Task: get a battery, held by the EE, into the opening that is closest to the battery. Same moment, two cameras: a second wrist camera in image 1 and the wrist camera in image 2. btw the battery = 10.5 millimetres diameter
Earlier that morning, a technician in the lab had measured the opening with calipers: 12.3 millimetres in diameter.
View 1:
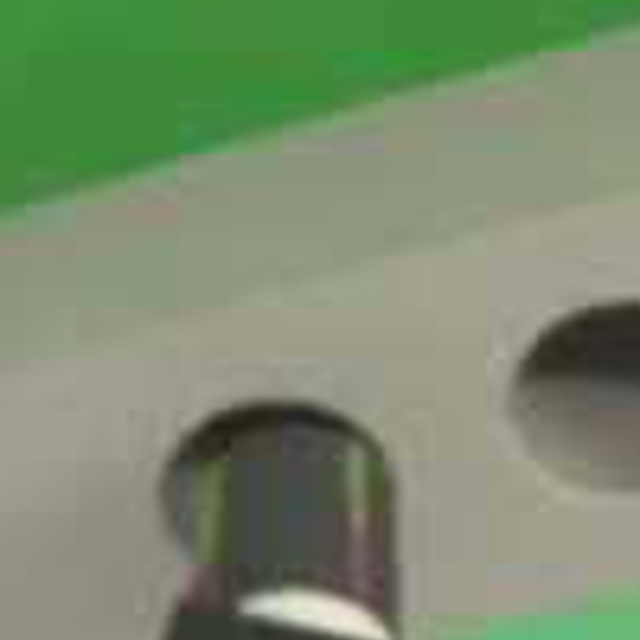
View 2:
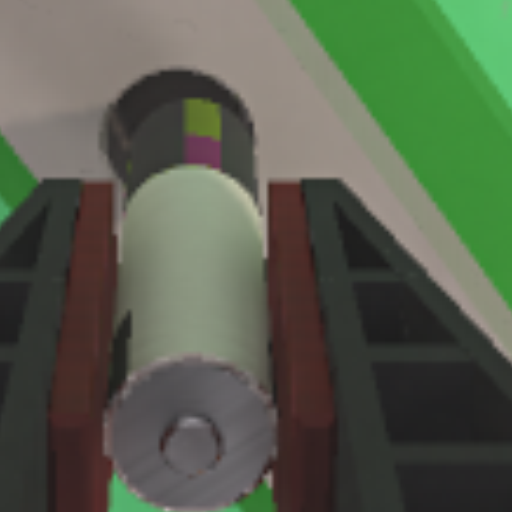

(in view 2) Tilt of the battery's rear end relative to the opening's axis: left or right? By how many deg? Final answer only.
0°

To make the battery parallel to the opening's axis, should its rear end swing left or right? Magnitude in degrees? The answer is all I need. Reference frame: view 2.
0°

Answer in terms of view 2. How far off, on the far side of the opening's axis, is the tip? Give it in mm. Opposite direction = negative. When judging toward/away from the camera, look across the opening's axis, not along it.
+0.8
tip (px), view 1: (297, 503)
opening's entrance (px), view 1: (276, 500)
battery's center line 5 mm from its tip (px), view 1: (296, 558)
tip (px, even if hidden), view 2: (191, 157)
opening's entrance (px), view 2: (177, 141)
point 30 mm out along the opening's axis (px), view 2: (173, 305)
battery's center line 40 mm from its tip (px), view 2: (191, 403)
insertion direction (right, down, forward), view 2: [0.00, -0.19, 0.98]
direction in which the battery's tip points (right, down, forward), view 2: [0.00, -0.19, 0.98]
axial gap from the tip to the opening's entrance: 1.6 mm
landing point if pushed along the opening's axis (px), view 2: (191, 150)
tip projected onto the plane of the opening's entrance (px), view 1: (297, 486)
